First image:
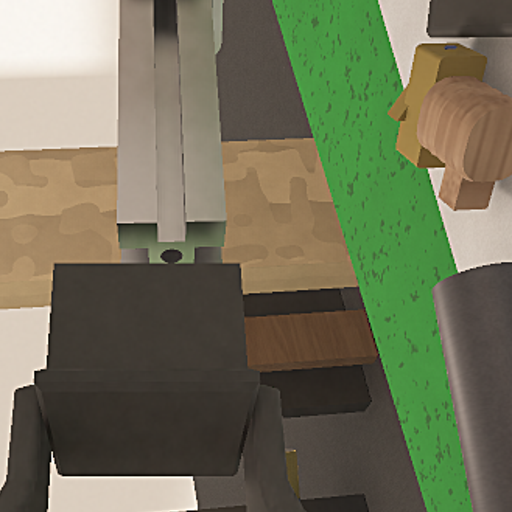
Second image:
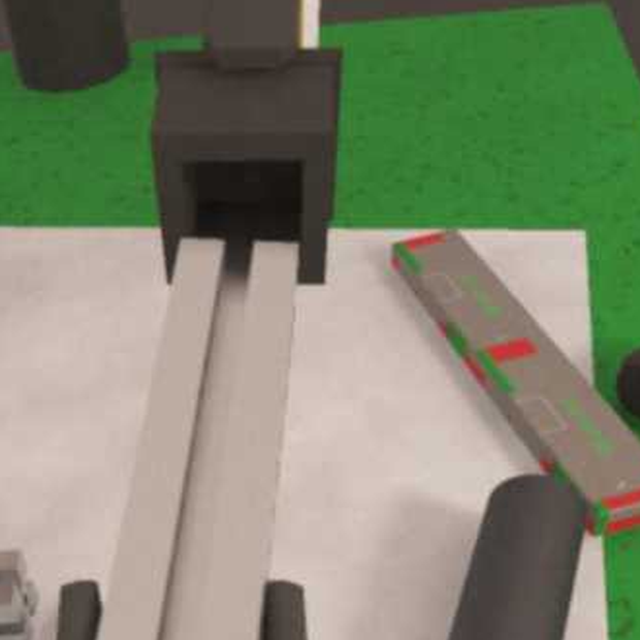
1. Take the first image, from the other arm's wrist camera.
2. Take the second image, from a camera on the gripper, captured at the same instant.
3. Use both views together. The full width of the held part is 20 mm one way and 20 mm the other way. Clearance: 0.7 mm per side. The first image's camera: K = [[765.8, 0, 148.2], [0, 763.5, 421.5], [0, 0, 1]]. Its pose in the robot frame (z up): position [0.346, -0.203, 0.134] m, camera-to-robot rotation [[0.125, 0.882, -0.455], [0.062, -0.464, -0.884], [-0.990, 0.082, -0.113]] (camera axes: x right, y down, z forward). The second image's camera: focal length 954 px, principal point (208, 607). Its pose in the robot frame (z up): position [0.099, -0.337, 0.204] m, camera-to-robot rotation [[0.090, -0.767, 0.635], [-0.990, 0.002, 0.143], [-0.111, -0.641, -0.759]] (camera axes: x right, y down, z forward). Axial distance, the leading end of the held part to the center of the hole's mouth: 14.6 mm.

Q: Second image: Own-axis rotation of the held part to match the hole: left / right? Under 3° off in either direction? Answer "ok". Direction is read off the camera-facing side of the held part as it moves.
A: ok

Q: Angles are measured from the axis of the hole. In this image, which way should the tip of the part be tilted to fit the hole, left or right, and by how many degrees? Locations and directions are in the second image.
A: Left, 2 degrees

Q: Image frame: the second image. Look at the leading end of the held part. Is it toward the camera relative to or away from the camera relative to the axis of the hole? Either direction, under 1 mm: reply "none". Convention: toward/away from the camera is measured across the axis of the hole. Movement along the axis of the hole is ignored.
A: away

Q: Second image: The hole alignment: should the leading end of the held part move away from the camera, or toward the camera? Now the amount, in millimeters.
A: toward, 5 mm

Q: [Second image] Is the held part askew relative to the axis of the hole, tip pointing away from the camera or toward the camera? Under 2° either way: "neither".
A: neither
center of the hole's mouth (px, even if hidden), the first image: (147, 317)
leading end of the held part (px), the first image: (171, 256)
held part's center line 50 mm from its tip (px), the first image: (166, 74)
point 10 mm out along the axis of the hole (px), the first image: (147, 274)
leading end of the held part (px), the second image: (239, 289)
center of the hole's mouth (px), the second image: (243, 215)
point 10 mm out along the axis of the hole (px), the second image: (240, 250)
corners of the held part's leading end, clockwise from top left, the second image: (181, 238), (298, 243), (293, 336), (187, 330)
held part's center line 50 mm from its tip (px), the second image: (207, 507)
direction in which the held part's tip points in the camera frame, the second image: [0.12, -0.83, 0.54]
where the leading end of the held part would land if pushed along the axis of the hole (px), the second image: (244, 237)
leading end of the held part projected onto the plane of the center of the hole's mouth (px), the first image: (172, 318)

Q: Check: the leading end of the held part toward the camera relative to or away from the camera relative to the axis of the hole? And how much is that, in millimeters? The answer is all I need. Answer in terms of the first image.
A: 0 mm

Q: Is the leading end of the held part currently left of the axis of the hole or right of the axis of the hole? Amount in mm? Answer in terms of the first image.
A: right, 5 mm

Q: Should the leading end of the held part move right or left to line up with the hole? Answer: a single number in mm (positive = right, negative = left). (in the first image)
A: -5

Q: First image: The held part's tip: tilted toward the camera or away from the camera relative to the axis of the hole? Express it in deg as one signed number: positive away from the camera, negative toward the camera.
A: 2

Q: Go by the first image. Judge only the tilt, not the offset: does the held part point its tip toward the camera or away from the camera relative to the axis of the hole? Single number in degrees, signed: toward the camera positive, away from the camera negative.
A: -2
